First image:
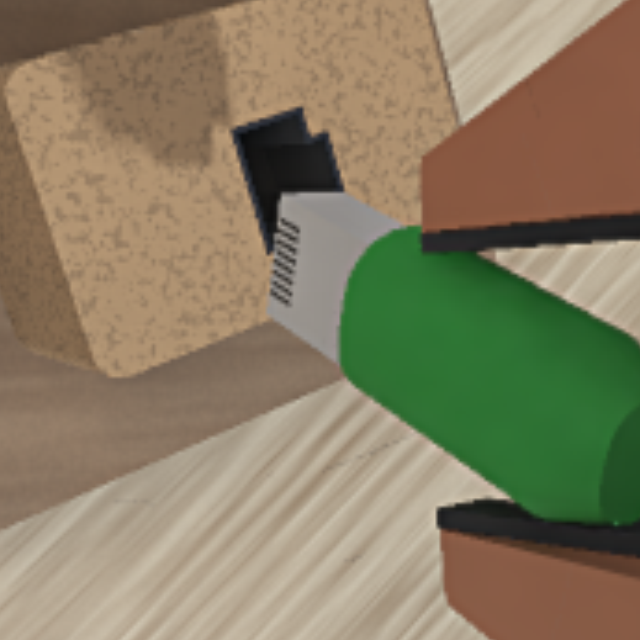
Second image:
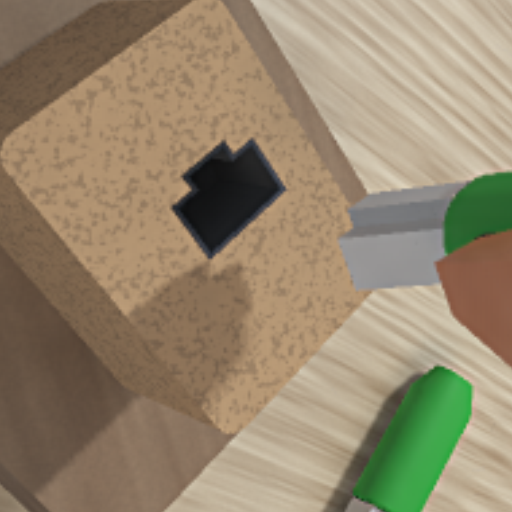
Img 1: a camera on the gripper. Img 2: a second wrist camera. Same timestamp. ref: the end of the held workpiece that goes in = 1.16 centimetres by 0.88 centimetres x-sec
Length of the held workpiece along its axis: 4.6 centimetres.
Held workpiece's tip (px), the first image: (303, 251)
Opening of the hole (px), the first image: (284, 180)
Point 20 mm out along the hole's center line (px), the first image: (381, 180)
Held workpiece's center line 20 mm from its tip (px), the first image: (428, 329)
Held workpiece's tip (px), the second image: (372, 243)
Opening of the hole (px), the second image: (231, 198)
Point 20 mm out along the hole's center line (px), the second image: (327, 215)
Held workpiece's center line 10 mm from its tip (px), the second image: (441, 236)
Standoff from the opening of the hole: 0.0172 m
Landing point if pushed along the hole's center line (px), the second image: (289, 226)
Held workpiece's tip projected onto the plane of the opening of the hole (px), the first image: (225, 245)
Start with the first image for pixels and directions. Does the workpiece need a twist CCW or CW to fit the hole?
It needs a 17° twist CCW.
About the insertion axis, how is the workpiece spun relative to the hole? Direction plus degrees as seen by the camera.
CW 17°
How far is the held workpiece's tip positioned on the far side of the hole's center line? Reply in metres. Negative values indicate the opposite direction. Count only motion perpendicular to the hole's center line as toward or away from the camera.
-0.0065
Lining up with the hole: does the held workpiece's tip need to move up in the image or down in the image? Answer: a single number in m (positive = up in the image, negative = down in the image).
0.0069
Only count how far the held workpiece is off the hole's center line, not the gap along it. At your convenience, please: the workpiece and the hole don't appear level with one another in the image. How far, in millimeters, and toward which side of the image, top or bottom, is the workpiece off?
Toward the bottom, 6.9 mm
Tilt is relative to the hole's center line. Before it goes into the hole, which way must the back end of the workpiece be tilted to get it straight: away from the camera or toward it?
The back end must be tilted 6° toward the camera.
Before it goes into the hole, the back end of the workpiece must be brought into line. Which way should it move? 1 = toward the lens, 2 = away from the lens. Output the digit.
1
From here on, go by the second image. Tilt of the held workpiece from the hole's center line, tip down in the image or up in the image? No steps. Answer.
Down
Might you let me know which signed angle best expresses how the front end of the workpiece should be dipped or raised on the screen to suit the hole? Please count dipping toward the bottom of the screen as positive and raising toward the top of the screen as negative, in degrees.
-13°
